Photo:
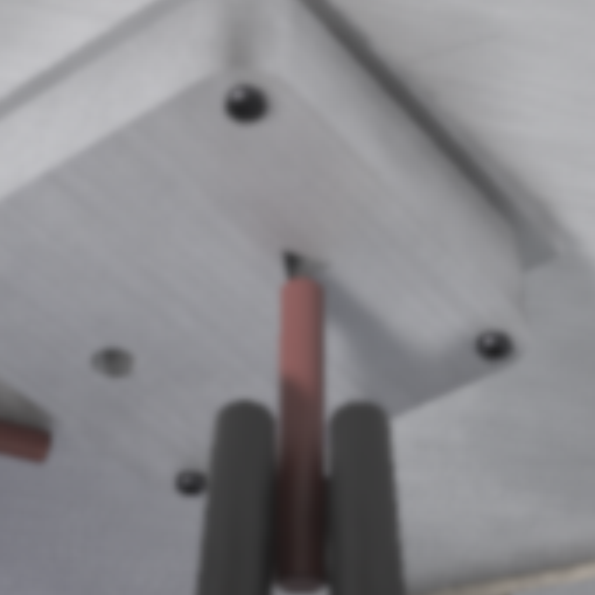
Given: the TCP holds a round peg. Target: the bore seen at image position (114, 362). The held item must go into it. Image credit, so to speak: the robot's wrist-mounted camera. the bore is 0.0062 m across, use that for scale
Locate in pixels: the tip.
(302, 289)
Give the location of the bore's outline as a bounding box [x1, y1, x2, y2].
[90, 347, 137, 377]
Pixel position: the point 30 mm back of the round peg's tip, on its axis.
(301, 526)
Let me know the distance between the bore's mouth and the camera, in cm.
18.6 cm
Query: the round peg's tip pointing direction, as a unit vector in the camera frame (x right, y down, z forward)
[0.00, -0.75, 0.66]
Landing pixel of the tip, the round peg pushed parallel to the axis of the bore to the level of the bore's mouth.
(302, 276)
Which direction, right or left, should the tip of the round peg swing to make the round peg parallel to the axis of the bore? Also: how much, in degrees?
right, 1°
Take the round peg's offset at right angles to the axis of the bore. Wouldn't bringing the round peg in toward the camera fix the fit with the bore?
No
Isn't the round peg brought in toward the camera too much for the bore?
Yes
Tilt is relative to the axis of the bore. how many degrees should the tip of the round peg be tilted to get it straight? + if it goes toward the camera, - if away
-9°
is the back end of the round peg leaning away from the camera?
yes
